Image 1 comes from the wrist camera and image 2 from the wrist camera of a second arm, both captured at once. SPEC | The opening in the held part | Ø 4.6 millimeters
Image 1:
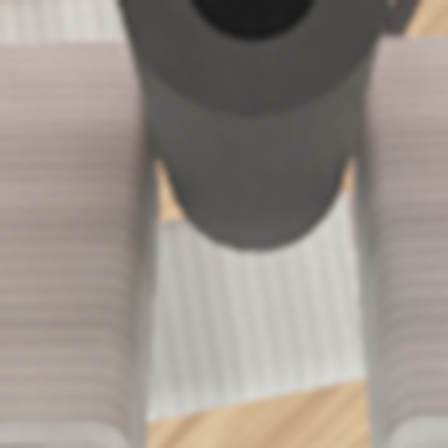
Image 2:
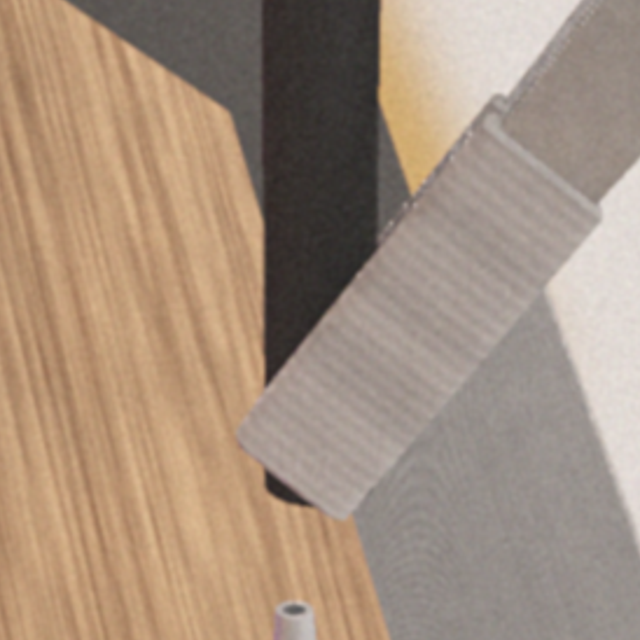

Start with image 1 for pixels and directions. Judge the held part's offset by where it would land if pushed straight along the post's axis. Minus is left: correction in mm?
0.7 mm

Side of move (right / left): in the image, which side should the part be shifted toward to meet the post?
Right

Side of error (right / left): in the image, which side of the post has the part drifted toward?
Left

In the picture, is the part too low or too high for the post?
It's too low in the picture.

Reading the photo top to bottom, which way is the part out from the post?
Toward the bottom

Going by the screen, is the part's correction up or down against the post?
The correction is up on the screen.
